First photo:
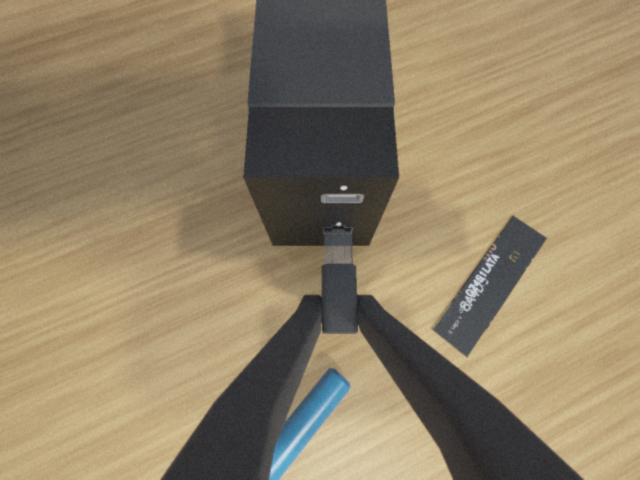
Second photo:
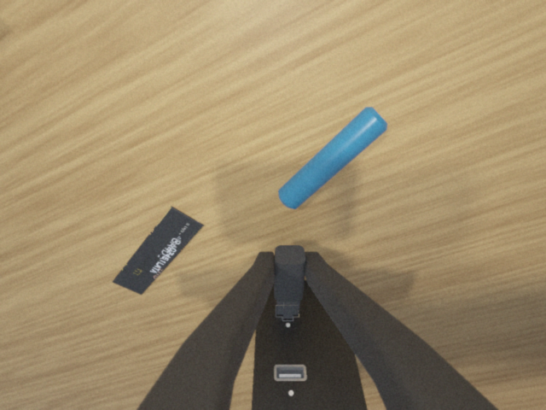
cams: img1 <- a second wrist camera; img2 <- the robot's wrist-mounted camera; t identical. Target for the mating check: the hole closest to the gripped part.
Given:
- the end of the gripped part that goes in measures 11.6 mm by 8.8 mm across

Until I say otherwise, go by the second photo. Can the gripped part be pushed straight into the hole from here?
Yes. It's lined up and straight, so guide it straight in.
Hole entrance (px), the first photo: (337, 230)
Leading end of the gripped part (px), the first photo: (337, 233)
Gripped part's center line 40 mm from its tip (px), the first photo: (339, 328)
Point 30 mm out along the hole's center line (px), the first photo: (338, 299)
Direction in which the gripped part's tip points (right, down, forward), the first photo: [0.00, -0.95, 0.33]
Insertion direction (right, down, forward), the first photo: [0.00, -0.95, 0.32]
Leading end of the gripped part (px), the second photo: (287, 309)
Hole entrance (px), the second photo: (287, 311)
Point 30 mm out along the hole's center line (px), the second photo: (289, 273)
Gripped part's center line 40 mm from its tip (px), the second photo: (289, 256)
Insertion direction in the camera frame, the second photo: [0.00, 0.81, 0.58]
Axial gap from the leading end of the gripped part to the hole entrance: 1 mm
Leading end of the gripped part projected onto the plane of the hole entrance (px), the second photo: (287, 311)
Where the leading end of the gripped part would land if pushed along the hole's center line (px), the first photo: (337, 230)
